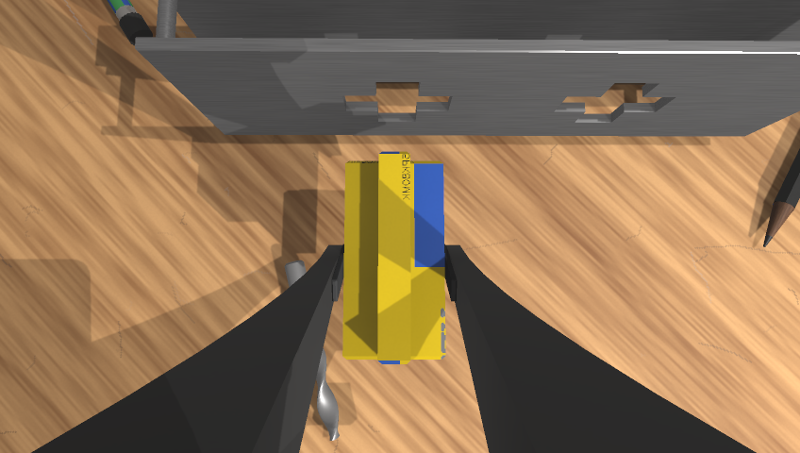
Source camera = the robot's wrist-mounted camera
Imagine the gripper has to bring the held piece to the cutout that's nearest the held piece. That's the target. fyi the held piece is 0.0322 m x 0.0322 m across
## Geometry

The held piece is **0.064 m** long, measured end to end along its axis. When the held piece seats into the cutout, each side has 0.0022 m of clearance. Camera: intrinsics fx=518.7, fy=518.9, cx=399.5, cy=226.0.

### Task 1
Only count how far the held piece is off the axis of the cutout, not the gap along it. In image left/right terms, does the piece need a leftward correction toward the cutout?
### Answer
No
